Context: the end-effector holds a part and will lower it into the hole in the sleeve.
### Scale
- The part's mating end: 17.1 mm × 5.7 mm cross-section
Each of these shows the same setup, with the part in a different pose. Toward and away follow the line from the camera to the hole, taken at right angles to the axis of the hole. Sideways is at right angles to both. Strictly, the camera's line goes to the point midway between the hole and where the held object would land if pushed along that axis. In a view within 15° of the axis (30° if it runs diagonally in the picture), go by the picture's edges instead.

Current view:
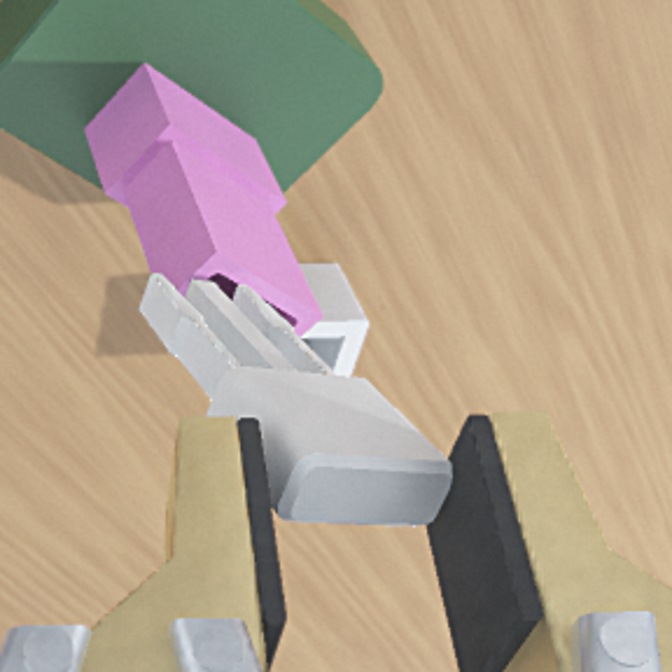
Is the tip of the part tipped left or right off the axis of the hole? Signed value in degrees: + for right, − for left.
-13

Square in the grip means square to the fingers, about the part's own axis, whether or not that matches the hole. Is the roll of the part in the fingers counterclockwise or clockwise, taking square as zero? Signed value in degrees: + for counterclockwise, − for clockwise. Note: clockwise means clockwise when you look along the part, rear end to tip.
-17

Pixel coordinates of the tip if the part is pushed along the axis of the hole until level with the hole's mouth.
(189, 283)

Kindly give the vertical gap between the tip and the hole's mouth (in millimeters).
3 mm

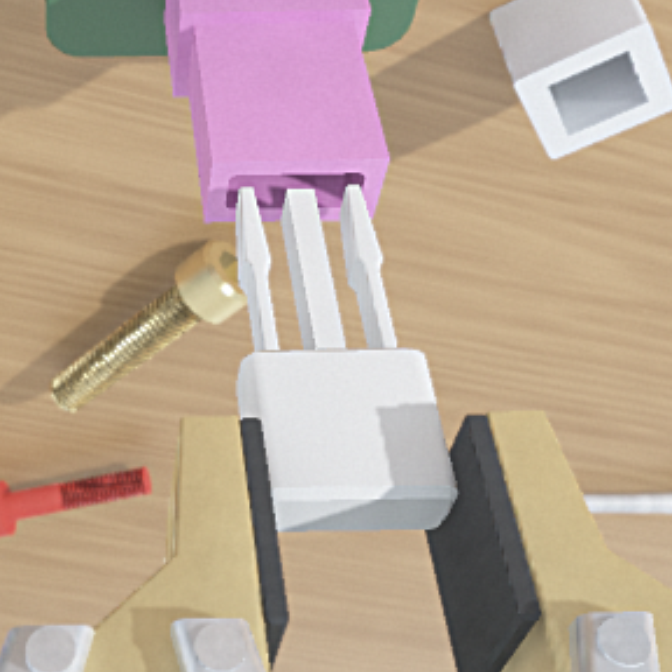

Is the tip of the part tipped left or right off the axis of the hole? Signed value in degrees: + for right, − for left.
0

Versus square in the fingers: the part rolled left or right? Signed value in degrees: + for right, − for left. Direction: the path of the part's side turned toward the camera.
0

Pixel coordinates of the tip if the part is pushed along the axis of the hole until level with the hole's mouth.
(294, 191)

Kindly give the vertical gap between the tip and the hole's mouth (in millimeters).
2 mm
